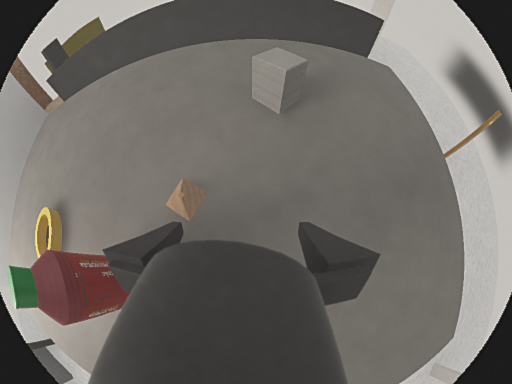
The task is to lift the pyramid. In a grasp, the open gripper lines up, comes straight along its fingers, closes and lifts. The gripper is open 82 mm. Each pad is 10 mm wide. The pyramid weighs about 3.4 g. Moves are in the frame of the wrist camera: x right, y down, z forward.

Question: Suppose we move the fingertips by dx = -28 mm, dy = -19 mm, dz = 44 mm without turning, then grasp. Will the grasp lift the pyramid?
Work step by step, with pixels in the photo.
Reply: Open fingertips: (174, 198) and (257, 197)
Their height above the table: 6 mm
Way in: a finger hits the pyramid at (174, 203).
Answer: No

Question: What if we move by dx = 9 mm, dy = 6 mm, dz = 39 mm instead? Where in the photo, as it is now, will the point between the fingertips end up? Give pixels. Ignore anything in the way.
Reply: (253, 226)
